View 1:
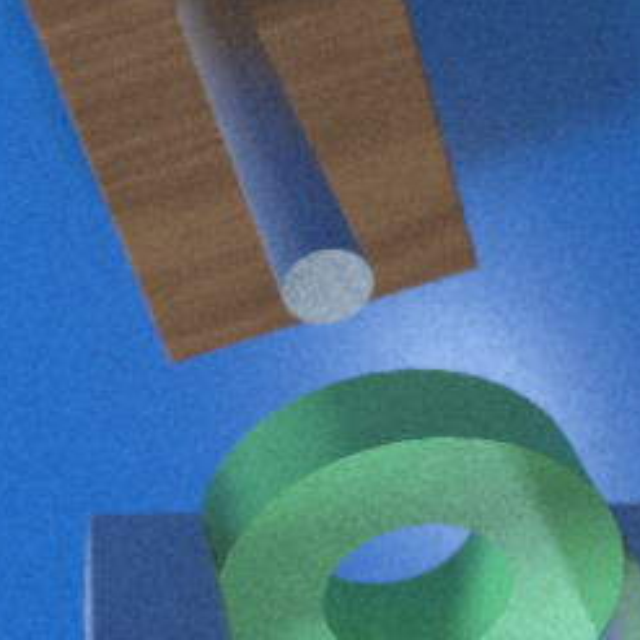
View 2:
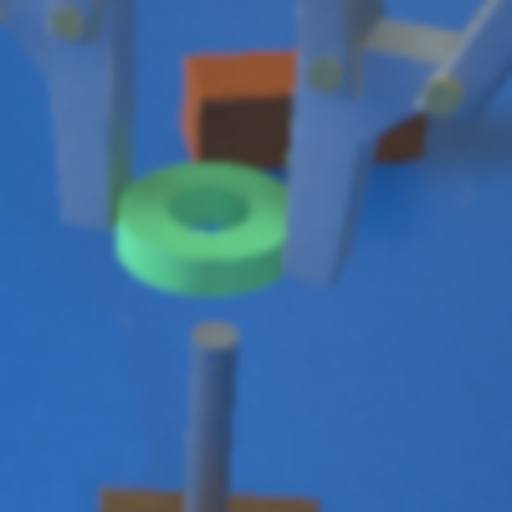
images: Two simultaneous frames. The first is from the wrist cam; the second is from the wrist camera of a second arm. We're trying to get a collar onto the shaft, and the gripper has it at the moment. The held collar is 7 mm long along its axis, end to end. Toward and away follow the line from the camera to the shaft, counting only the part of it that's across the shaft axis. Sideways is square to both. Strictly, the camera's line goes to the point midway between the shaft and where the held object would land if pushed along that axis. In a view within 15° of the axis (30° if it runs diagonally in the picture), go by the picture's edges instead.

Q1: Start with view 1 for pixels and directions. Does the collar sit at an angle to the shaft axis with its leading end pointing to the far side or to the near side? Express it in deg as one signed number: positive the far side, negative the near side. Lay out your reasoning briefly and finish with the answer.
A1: If it were straight, the collar would be seen about 48° from end-on
It's seen about 48° from end-on
Its rear end leans 48 - 48 = 0°
Answer: 0

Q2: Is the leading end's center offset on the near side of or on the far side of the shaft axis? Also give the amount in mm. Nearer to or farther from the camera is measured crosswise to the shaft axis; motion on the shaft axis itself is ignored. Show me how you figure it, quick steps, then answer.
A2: View 1: leading end at [387, 518], shaft at [327, 287]
View 2: leading end at [206, 247], shaft at [215, 334]
Let g be the gap along the axis, d the offset away from view 1's camera, and s the offset to the right in view 1
s ≈ -2.3 mm
In view 1 it looks 15.6 mm out along the axis: 0.64 g + 0.77 d + 0.01 s = 15.6
In view 2 it looks 12.7 mm out along the axis: 0.81 g - 0.58 d + 0.04 s = 12.7
Solving: g = 19.0 mm, d = 4.5 mm
Answer: Far side, 4.5 mm
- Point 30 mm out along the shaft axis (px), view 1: [455, 591]
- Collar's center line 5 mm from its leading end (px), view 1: [409, 576]
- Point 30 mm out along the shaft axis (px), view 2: [224, 167]
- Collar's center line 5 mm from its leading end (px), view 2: [208, 218]
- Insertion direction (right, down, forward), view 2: [0.03, 0.80, 0.60]
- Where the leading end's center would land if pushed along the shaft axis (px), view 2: [201, 352]
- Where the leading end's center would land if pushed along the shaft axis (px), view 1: [317, 339]
